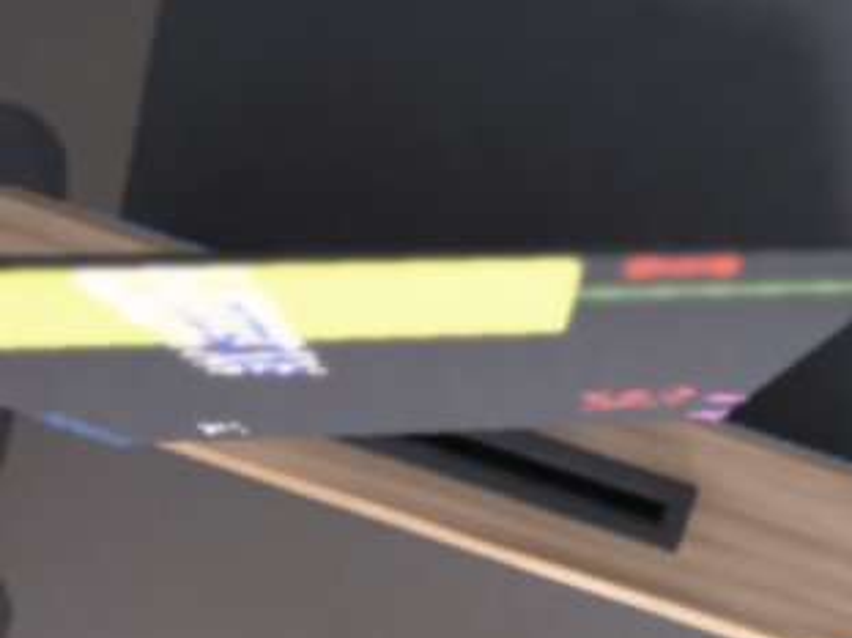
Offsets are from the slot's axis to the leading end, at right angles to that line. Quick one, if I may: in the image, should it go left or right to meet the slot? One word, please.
left
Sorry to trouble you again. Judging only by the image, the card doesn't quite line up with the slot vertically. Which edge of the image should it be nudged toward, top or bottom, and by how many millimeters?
Top, 1.0 mm
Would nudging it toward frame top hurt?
No
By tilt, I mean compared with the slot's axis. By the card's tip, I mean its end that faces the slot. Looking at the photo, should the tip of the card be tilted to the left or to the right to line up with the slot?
To the right.
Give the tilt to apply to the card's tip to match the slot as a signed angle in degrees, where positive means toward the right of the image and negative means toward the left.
+9.9°
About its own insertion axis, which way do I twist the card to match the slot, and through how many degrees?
Clockwise, through 21.4 degrees.
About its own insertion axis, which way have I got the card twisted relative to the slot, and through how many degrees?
Counterclockwise, through 21.4 degrees.
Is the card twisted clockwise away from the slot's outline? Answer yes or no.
No
